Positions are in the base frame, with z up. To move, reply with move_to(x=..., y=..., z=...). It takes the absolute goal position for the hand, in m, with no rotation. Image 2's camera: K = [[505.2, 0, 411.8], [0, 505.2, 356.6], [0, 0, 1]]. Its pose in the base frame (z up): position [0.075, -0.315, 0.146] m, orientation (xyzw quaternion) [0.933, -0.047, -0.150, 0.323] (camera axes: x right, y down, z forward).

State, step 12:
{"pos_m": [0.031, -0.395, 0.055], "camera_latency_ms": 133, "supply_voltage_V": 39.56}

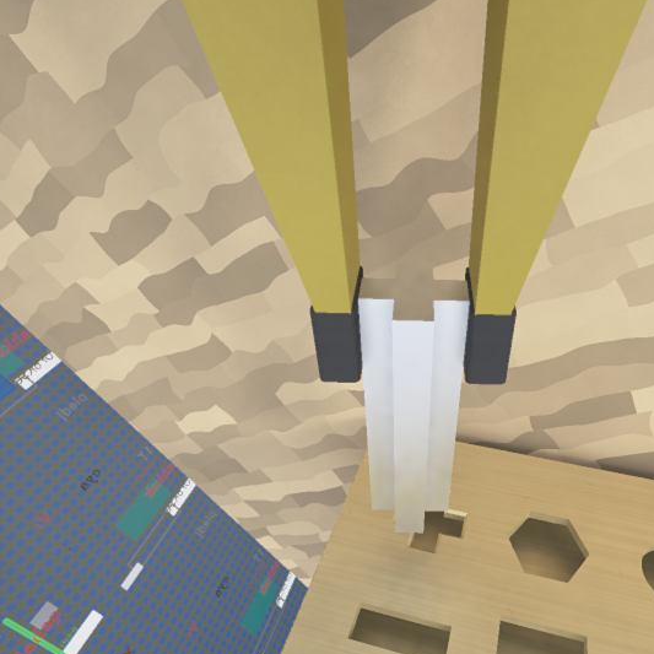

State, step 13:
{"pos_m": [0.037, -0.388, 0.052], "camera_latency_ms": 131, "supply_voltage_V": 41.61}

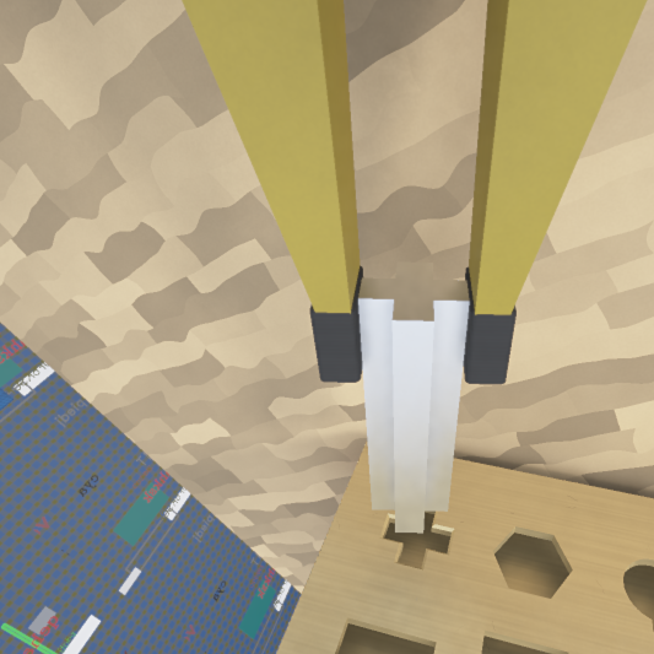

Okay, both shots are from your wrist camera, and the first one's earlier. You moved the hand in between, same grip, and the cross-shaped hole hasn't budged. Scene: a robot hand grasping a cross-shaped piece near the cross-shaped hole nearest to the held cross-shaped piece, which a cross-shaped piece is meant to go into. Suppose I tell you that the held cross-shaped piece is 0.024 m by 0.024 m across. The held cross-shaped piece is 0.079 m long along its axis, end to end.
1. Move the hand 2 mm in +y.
move_to(x=0.037, y=-0.386, z=0.052)
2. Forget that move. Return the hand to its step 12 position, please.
move_to(x=0.031, y=-0.395, z=0.055)
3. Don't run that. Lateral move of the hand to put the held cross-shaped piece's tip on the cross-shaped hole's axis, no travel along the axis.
move_to(x=0.038, y=-0.388, z=0.045)
